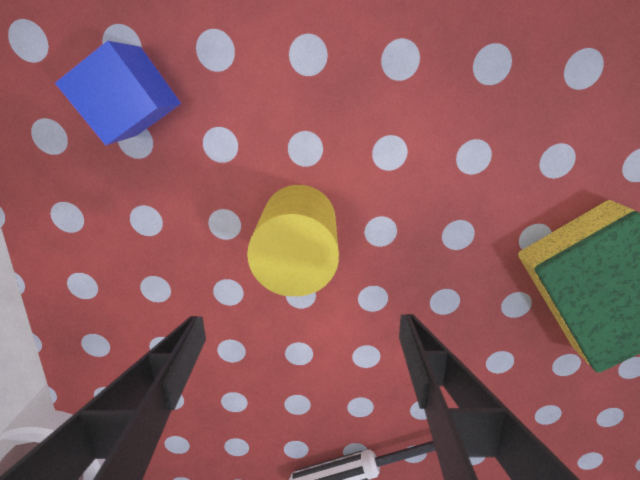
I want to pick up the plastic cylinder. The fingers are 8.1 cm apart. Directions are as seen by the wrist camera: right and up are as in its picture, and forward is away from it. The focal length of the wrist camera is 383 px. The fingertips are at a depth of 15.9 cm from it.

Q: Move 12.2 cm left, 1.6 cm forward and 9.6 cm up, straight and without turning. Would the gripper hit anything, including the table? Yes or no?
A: No
